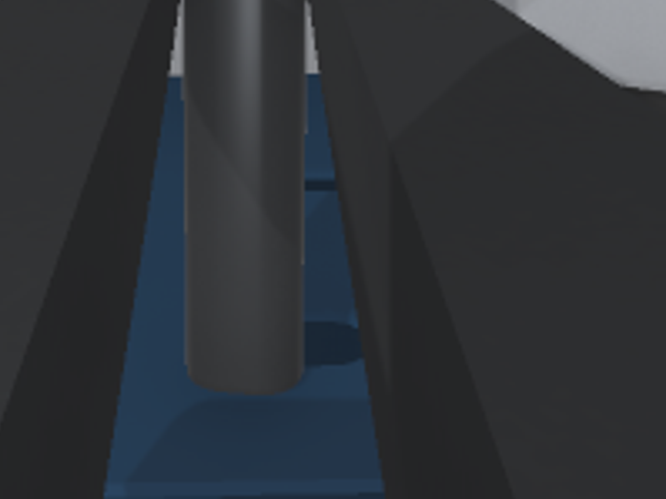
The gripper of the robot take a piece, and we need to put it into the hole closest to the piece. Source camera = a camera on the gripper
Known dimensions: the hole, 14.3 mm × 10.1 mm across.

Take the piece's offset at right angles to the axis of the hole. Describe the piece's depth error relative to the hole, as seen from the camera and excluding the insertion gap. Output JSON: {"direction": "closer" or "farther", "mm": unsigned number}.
{"direction": "closer", "mm": 6.5}

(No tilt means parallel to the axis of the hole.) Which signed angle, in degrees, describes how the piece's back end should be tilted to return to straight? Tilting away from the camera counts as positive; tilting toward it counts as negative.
-5°

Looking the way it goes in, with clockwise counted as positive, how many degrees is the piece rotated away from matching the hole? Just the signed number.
+8

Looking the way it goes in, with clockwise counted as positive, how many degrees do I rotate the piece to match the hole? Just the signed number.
-8

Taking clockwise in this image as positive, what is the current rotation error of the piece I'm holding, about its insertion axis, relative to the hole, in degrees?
+8°

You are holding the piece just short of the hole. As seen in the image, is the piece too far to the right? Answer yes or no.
No
